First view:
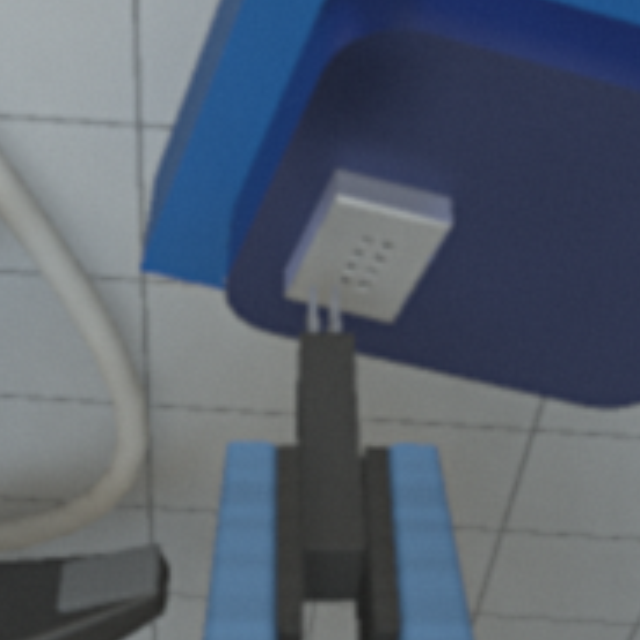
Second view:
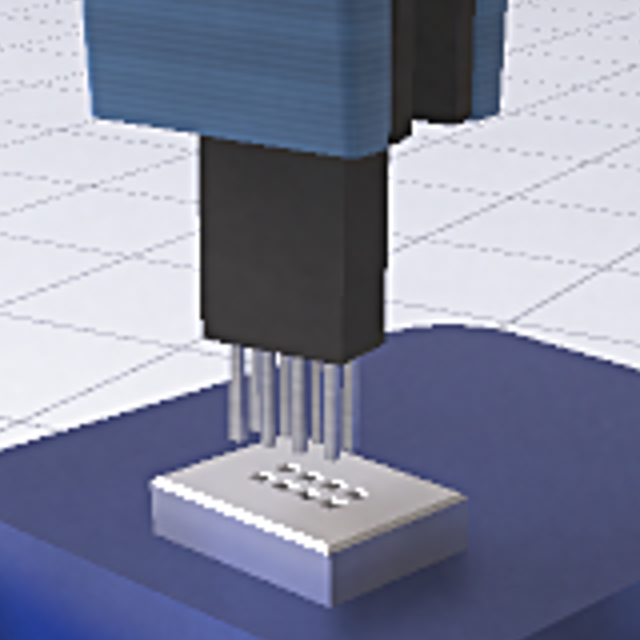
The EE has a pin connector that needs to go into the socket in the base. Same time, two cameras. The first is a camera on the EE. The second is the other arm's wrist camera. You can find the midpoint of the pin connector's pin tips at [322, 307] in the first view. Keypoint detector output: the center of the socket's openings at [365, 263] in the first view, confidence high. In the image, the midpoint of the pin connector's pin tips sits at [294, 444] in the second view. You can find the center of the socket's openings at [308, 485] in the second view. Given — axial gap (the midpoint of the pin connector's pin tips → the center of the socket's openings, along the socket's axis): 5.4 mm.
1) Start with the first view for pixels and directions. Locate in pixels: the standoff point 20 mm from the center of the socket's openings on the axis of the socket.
[368, 406]
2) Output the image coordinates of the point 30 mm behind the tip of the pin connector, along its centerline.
[330, 551]
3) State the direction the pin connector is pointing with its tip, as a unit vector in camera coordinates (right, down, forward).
[0.00, -0.65, 0.76]
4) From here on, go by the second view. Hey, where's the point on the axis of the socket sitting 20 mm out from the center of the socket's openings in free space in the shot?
[299, 223]
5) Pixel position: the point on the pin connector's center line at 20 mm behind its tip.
[294, 163]
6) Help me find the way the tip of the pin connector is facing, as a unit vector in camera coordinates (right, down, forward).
[-0.07, 0.91, 0.40]
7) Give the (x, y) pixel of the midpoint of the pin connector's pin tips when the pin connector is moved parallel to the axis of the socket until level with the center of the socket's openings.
[296, 513]
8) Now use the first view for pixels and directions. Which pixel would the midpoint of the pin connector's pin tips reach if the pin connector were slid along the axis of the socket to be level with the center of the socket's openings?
[323, 272]
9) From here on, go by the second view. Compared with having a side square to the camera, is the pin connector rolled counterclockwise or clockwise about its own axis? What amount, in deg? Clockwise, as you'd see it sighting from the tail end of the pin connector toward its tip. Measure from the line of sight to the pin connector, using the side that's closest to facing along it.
clockwise, 31 deg
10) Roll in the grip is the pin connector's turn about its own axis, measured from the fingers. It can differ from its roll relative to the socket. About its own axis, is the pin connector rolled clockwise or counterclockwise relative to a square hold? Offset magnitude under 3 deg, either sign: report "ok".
ok
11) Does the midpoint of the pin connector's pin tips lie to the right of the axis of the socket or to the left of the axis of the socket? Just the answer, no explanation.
left
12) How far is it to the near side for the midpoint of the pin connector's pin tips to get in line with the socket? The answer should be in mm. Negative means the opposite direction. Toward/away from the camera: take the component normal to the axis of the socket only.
-5.3
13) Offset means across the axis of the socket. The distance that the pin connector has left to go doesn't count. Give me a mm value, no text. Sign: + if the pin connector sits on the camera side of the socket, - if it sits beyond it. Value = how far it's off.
5.3
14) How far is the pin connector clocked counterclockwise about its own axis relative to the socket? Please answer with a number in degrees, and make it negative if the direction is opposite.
16
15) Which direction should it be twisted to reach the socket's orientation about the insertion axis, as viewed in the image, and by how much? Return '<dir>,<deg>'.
clockwise,16
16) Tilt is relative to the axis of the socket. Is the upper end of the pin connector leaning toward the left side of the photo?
No
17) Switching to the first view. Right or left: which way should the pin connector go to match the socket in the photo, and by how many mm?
Right, 5.1 mm
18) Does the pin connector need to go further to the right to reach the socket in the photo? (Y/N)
Y
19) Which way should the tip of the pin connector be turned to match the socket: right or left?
Right
